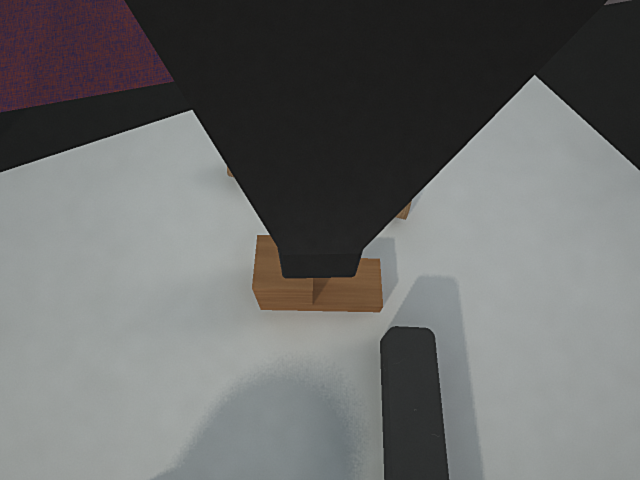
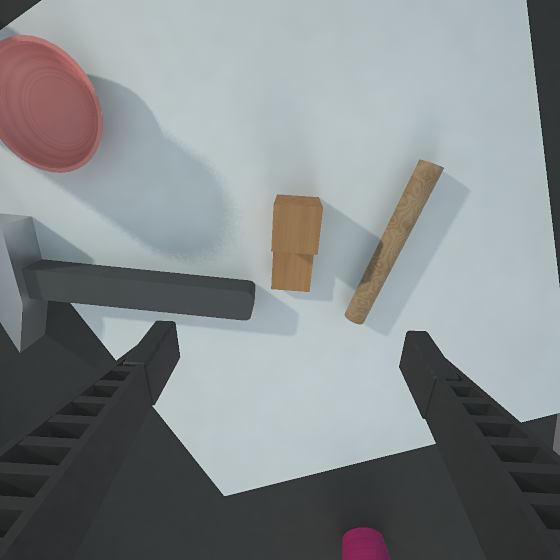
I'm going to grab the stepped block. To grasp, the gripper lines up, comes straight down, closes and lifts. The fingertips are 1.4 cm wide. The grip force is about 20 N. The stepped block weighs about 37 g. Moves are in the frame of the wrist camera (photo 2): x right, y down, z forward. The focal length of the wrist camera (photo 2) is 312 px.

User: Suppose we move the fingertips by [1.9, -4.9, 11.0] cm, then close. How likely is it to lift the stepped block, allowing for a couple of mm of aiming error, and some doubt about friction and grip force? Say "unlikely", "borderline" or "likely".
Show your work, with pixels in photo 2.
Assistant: Open fingertips: [252, 245] and [368, 249]
Their height above the table: 3.0 cm
Way in: clear.
The fingers overlap it by 1.2 cm from their tips.
Width at the pads: 3.2 cm
Once gripped, the pads press on it head-on.
Weight: about 37 g
Center of mass: [295, 235], 0.4 cm horizontally from the middle of where it's gripped
The pads can hold that.
Answer: likely
